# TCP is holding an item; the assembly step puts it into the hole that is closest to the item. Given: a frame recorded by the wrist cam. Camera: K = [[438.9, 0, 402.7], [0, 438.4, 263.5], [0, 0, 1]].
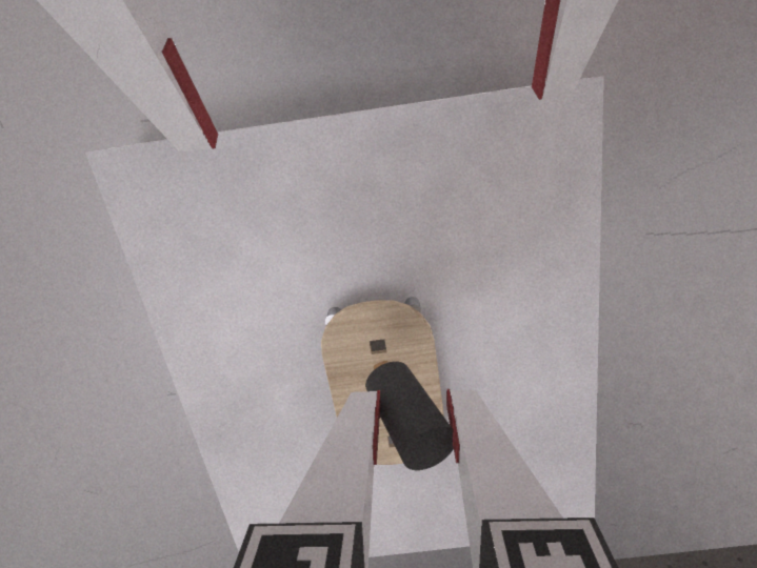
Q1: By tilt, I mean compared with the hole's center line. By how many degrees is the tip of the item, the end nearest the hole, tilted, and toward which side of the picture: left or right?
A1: 19.2° to the left
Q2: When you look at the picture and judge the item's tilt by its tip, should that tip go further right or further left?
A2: The tip should go further right.
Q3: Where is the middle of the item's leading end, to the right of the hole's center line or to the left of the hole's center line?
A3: right
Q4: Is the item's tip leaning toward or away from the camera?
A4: It's leaning away from the camera.
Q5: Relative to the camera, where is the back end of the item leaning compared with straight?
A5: Toward the camera
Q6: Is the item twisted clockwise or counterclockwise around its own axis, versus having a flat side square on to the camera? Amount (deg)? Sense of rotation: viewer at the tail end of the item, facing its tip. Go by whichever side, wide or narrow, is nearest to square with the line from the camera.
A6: clockwise, 10.3°
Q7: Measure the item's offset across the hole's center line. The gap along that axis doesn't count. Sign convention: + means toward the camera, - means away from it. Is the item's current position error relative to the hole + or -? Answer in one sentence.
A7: The error is -.
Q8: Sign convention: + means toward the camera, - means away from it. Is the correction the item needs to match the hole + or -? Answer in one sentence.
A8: The correction is +.
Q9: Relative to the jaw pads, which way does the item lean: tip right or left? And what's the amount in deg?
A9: left, 19.8°
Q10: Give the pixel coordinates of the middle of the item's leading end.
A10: (379, 365)
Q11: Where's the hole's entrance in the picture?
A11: (378, 346)
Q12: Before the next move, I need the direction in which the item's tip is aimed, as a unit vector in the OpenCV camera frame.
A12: [-0.35, -0.28, 0.89]
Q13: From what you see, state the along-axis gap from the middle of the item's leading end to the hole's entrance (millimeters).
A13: 10 mm
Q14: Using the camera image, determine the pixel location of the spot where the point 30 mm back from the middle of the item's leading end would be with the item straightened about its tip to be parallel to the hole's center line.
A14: (375, 437)
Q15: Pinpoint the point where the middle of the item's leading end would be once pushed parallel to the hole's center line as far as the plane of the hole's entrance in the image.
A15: (381, 348)
